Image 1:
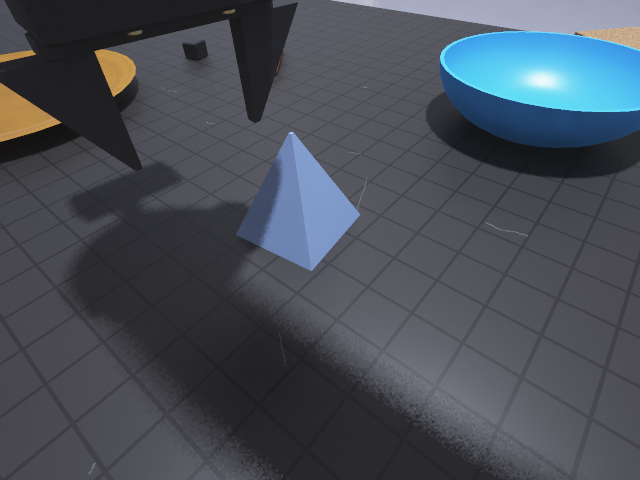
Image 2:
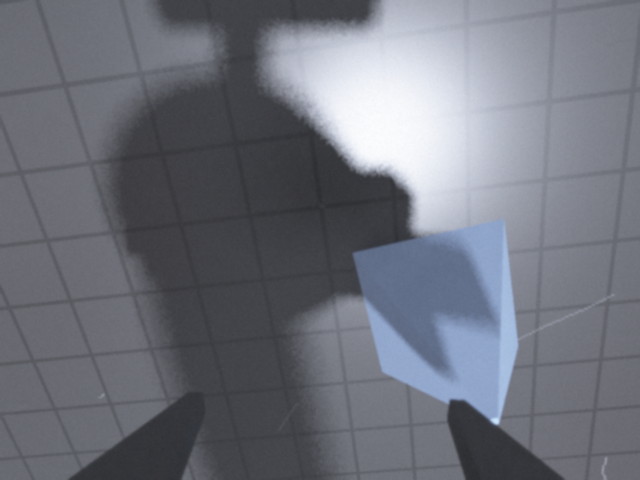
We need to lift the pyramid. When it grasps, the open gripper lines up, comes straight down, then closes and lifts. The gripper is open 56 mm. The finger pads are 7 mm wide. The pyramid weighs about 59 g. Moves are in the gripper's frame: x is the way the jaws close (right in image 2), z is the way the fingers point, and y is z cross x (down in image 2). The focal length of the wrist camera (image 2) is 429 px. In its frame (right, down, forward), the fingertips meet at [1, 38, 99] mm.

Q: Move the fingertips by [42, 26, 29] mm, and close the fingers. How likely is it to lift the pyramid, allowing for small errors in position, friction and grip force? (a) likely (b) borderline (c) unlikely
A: c
